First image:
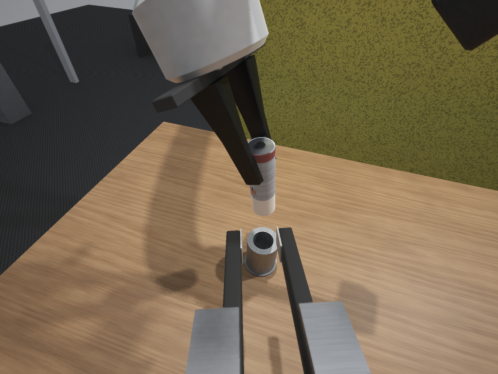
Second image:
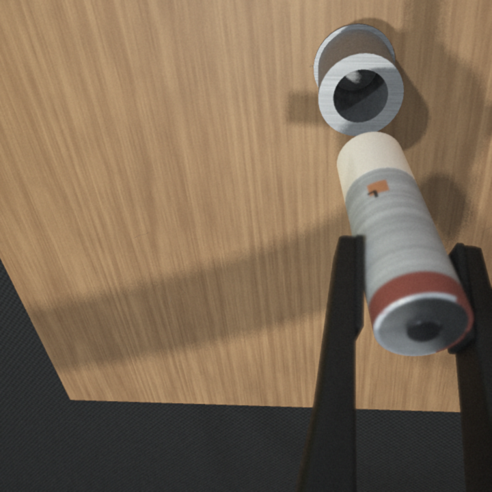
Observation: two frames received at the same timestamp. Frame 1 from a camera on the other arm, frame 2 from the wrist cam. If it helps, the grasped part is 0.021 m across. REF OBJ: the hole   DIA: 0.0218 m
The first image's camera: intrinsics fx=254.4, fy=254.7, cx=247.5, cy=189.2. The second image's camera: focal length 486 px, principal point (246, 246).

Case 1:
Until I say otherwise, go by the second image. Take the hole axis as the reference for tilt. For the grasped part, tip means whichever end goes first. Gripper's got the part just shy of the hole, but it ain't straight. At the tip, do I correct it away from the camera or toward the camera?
Away
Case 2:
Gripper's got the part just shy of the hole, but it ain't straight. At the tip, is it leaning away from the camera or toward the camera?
Toward
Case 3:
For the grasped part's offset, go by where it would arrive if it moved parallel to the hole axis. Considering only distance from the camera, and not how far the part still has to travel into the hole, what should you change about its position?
Move it closer to the camera
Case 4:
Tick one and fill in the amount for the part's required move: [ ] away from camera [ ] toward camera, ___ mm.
Toward camera, 3.6 mm
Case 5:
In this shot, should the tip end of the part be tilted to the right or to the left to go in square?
It should be tilted to the right.
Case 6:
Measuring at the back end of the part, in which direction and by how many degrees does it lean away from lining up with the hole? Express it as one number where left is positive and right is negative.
-3°
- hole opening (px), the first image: (263, 240)
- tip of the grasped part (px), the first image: (263, 207)
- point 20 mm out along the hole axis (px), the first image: (264, 228)
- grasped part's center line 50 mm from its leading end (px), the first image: (261, 166)
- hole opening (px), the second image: (360, 96)
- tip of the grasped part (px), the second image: (369, 160)
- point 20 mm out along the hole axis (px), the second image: (364, 114)
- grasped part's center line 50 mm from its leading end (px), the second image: (402, 264)
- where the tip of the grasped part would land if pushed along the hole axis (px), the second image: (358, 106)
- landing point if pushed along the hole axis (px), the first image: (259, 238)
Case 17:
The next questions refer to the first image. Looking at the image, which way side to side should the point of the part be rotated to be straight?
Left
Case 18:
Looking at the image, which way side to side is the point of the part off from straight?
Right
